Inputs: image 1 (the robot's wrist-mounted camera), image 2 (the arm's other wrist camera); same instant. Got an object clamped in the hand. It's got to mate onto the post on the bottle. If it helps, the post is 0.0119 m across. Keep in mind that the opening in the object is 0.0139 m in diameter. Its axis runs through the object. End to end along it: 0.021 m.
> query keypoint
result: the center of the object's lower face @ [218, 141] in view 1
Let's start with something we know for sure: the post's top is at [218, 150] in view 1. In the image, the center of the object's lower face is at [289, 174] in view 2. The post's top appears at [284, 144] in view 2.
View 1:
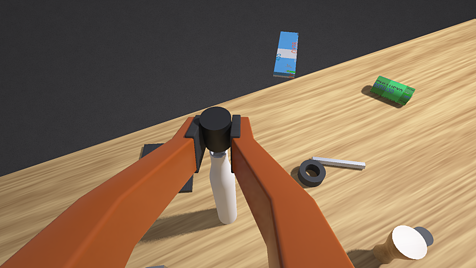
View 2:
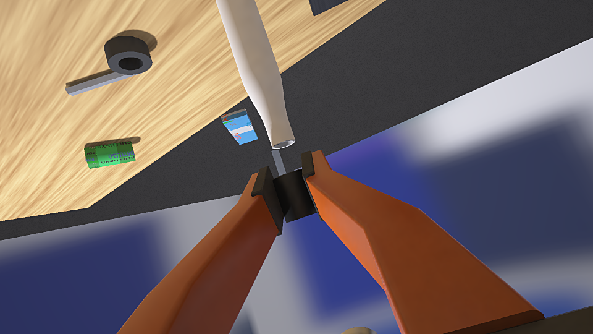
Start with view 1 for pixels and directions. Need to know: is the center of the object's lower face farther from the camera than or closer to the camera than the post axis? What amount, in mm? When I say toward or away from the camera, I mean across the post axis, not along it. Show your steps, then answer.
View 1: leading end at [218, 141], post at [218, 150]
View 2: leading end at [289, 174], post at [284, 144]
Let g be the gap along the axis, d the offset away from view 1's camera, and s the offset to the right in view 1
s ≈ 1.0 mm
In view 1 it looks 5.3 mm out along the axis: 0.57 g + 0.82 d = 5.3
In view 2 it looks 14.0 mm out along the axis: 0.97 g + 0.22 d + 0.07 s = 14.0
Solving: g = 15.3 mm, d = -4.2 mm
Answer: Closer, 4.2 mm
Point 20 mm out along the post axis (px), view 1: [215, 131]
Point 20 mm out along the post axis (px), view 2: [297, 183]
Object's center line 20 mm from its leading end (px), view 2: [303, 215]
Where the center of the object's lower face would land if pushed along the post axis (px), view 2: [279, 144]
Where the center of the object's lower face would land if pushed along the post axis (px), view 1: [220, 155]
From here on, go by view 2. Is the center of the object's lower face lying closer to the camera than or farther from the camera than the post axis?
Closer
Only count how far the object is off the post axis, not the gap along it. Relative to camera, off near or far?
Near
